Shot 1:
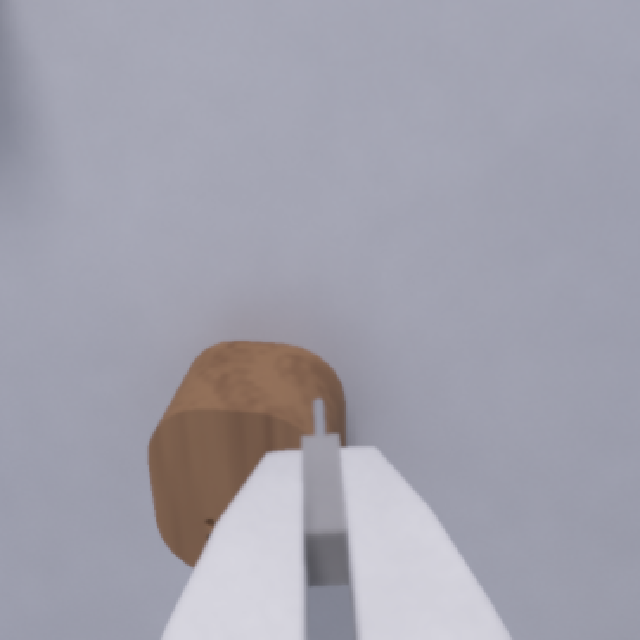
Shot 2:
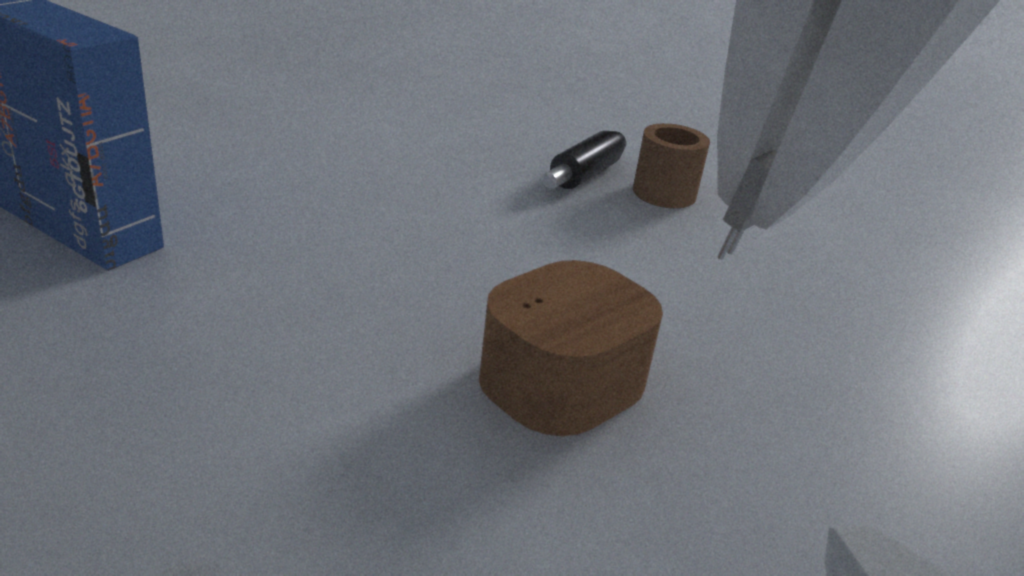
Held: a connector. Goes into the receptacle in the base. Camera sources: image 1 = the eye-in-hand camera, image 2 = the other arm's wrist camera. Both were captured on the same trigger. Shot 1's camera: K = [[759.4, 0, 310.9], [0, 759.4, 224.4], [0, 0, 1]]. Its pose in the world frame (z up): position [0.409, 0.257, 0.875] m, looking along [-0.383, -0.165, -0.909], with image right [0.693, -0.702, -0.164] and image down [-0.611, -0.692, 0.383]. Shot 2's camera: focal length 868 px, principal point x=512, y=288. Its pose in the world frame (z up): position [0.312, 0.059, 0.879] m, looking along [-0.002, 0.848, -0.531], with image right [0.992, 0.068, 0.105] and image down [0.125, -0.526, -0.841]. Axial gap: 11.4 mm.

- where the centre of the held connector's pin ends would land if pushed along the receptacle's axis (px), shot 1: x=331, y=366
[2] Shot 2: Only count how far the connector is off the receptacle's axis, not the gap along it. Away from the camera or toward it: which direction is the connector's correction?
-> Toward the camera.
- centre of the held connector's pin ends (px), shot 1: x=319, y=413
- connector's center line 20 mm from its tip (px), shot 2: x=762, y=178
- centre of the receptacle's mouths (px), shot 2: x=532, y=302
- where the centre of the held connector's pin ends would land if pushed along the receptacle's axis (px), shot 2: x=712, y=299
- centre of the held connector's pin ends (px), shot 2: x=725, y=255
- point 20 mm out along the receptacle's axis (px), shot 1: x=172, y=634
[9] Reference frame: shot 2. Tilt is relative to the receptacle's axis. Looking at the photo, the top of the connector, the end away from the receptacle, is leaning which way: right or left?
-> right
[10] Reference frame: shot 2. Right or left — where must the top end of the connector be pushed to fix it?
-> It must be pushed to the left.
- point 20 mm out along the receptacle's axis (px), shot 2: x=544, y=218
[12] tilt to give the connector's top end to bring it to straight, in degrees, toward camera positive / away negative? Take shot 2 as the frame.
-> -7.2°
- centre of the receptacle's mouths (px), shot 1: x=211, y=531
